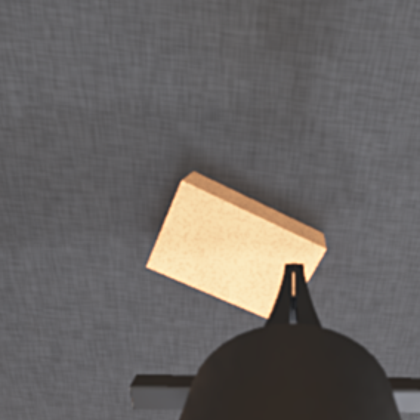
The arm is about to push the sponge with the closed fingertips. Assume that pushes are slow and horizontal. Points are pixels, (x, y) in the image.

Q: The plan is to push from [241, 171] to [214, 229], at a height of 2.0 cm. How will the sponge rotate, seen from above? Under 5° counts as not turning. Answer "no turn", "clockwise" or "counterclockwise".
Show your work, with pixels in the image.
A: In the image, it goes mostly down.
The center of mass is at [238, 249].
The push's line passes left of the center of mass.
Pushing down, left of the center of mass, turns it counterclockwise.
Answer: counterclockwise
